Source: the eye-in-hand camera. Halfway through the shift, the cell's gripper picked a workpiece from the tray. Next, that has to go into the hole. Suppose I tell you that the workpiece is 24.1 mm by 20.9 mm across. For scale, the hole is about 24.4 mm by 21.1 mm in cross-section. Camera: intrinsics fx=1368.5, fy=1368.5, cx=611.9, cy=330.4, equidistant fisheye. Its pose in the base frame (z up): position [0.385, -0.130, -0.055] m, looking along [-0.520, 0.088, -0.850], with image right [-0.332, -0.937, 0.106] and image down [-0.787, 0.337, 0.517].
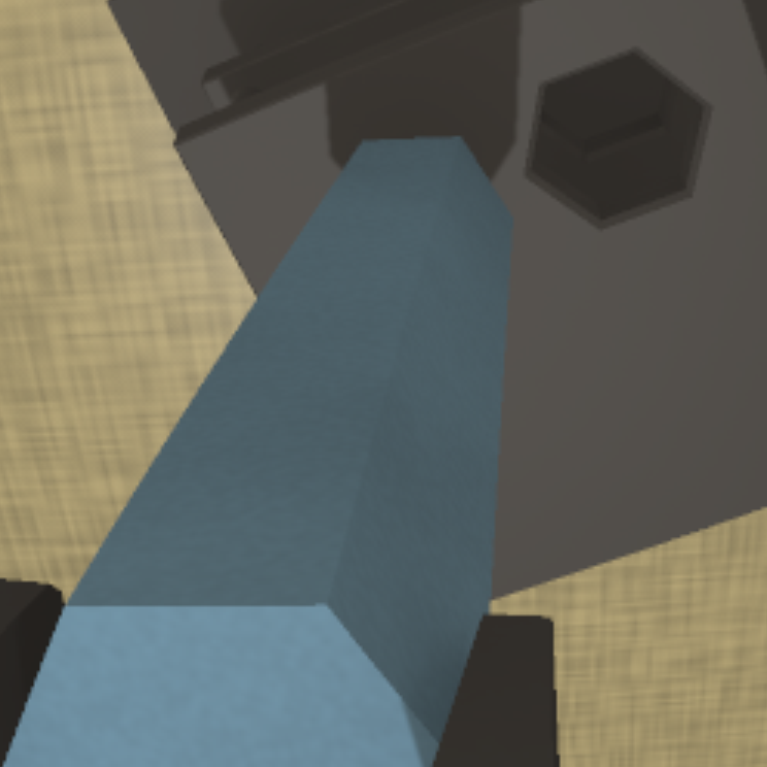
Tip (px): (416, 221)
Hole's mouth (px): (617, 141)
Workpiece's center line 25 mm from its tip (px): (396, 277)
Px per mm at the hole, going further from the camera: 7.0
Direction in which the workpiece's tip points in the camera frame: [-0.05, -0.31, 0.95]
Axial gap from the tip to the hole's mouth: 11.6 mm
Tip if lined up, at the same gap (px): (628, 178)
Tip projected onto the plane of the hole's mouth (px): (417, 182)

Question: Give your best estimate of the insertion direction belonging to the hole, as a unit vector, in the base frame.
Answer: [0.00, 0.00, -1.00]

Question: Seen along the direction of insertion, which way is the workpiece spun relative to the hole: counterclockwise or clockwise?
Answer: It's spun clockwise.

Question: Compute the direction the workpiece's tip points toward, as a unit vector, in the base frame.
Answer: [-0.23, 0.03, -0.97]

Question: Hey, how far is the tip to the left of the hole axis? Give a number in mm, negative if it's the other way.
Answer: 26.6

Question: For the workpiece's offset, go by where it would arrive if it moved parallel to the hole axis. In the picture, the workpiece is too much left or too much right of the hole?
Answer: Too much left

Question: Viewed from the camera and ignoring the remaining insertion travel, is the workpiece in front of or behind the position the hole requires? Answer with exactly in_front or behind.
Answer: behind

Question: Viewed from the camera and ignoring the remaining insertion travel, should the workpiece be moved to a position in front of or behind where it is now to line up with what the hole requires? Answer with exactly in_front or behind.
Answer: in_front

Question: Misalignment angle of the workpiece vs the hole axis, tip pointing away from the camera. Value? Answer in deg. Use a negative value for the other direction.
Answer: 13.2

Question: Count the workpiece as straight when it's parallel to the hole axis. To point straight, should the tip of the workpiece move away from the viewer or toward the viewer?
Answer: toward

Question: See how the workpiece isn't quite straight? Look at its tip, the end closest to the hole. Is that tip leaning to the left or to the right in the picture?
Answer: Right

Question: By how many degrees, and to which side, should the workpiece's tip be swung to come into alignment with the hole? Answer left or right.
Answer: 1.9 degrees, left
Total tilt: 13.3°
